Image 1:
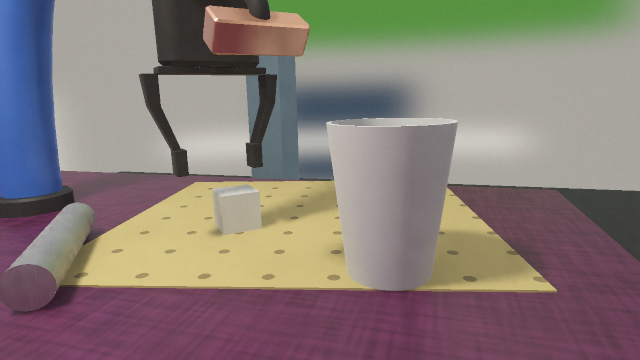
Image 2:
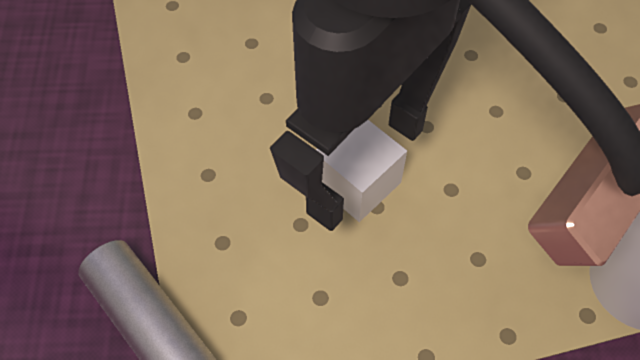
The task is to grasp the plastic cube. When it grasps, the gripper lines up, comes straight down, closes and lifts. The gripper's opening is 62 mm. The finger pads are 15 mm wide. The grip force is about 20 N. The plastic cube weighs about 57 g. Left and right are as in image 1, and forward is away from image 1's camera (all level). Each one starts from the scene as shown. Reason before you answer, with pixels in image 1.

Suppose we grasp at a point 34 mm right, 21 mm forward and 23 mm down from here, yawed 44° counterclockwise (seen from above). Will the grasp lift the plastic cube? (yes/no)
Open fingertips: [246, 195] and [270, 181]
Their height above the table: 43 mm
Way in: clear.
Between the pads: nothing. They close 3 mm short of it.
Answer: no

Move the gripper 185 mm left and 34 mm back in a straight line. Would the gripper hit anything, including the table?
Path of the gripper's tip: [219, 170] to [1, 182]
Height above the table: 66 mm to 66 mm
Nothing is in the way.
Answer: No.
